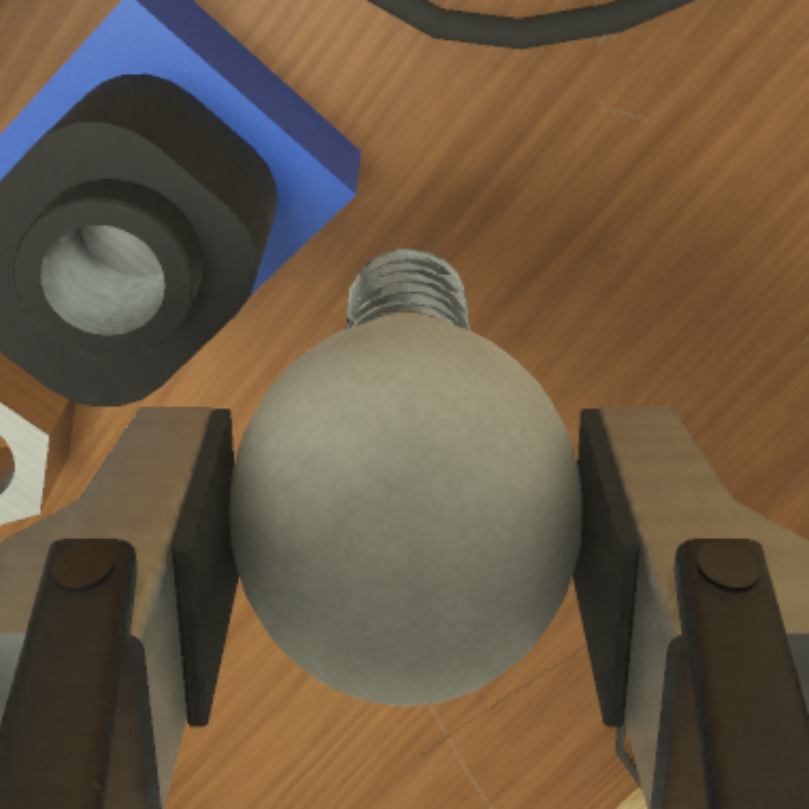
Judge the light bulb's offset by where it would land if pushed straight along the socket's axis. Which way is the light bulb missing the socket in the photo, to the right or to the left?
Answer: It's missing it to the right.
